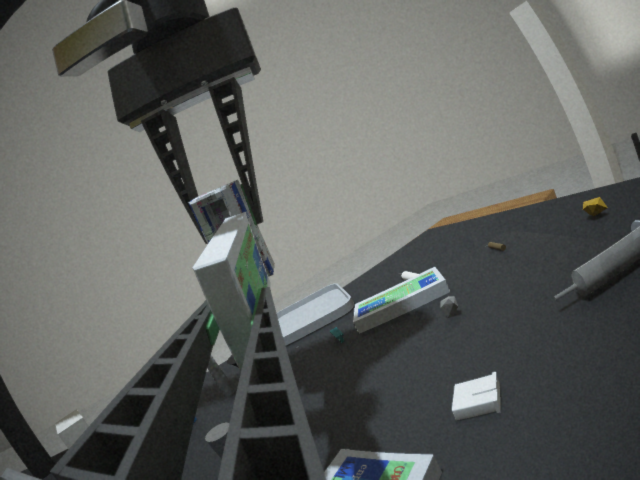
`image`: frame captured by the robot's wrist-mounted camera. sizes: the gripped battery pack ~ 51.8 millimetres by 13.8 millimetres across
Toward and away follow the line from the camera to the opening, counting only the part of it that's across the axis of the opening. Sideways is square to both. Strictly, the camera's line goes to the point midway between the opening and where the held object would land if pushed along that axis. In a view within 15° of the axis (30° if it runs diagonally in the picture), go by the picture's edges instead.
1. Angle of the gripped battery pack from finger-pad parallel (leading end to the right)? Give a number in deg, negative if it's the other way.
-4

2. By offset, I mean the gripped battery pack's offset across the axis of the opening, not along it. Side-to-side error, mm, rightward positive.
16.2 mm

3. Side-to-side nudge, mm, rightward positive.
-16.2 mm

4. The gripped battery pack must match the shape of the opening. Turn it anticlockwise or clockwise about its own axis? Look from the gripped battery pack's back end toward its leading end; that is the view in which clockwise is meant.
Anticlockwise

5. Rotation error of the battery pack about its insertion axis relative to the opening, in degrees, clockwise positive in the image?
+5

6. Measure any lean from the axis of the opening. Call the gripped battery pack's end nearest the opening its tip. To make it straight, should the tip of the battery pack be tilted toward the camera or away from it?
The tip should be tilted 4° toward the camera.

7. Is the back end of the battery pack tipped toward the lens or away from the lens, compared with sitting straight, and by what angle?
Toward the lens, 4°

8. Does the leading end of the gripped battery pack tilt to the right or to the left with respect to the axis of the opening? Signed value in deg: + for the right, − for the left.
-2

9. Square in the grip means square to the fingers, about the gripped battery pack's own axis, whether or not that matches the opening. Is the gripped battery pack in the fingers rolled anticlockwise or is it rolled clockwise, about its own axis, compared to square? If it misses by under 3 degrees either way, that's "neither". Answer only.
Anticlockwise

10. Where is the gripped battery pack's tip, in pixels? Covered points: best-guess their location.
(248, 251)

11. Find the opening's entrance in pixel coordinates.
(227, 239)

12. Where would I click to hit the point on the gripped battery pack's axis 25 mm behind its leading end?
(246, 263)

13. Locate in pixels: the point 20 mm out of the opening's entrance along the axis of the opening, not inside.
(221, 249)

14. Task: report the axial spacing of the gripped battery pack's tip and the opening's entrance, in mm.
4.1

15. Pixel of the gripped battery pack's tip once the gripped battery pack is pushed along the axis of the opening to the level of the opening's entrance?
(249, 249)

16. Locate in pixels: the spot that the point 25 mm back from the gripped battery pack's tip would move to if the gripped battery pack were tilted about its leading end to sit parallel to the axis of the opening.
(243, 265)
